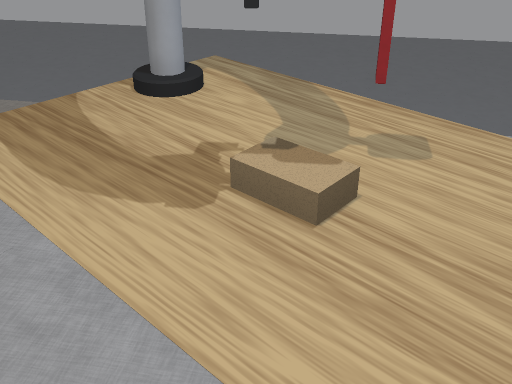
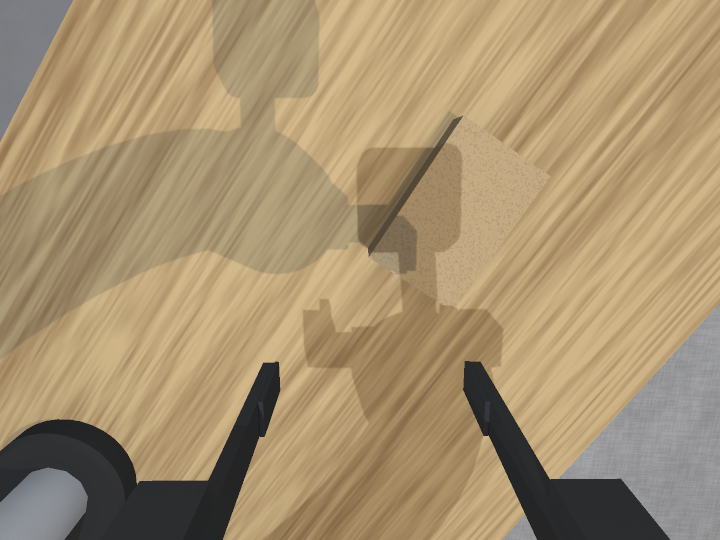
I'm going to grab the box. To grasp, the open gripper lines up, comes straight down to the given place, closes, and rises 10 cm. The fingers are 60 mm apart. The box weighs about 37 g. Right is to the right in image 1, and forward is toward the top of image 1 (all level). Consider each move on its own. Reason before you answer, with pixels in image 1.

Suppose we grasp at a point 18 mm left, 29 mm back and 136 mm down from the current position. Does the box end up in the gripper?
Open fingertips: (231, 185) and (243, 153)
Their height above the table: 9 mm
Way in: clear.
The fingers overlap it by 19 mm from their tips.
They meet a corner or a slope.
That's too steep for friction to hold.
Answer: No

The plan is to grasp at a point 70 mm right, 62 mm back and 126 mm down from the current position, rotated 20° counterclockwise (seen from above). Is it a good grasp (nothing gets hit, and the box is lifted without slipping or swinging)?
Open fingertips: (331, 160) and (357, 194)
Their height above the table: 18 mm
Way in: clear.
The fingers overlap it by 10 mm from their tips.
They meet a corner or a slope.
That's too steep for friction to hold.
Answer: No.
